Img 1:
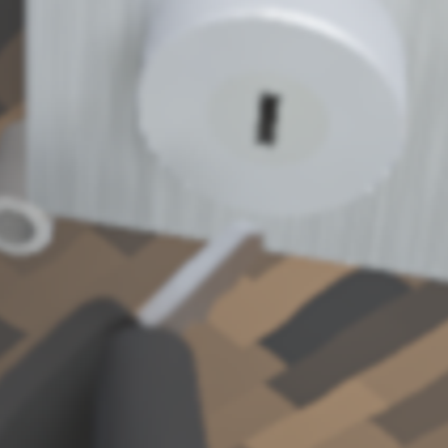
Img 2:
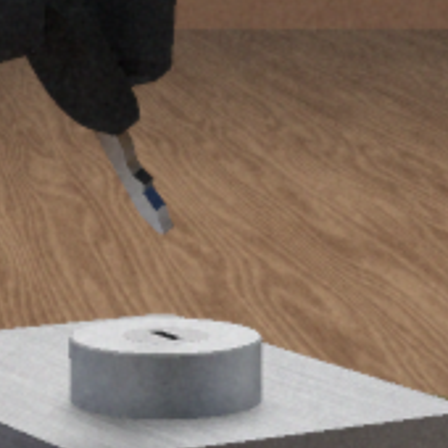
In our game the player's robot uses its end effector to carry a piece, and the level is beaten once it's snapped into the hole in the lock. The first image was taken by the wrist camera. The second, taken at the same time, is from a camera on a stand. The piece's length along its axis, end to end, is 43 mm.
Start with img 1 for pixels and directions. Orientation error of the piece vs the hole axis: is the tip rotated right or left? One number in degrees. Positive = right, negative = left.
32
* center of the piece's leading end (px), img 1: (255, 235)
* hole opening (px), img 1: (267, 119)
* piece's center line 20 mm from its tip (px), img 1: (128, 362)
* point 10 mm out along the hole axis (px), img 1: (260, 187)
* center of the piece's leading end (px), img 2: (165, 229)
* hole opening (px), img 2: (165, 335)
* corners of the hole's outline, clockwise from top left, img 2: (146, 331), (159, 330), (185, 338), (172, 340)
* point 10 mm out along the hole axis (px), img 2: (165, 271)
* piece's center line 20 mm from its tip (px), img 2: (105, 121)
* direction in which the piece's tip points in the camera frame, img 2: [0.40, 0.75, 0.53]
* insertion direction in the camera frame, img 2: [-0.02, 0.97, 0.25]
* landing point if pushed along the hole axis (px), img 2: (166, 335)
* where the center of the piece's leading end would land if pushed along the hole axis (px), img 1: (267, 119)
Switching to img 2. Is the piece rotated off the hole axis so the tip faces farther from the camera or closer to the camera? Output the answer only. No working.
farther
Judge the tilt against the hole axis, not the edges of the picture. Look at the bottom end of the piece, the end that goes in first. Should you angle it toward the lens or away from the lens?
toward
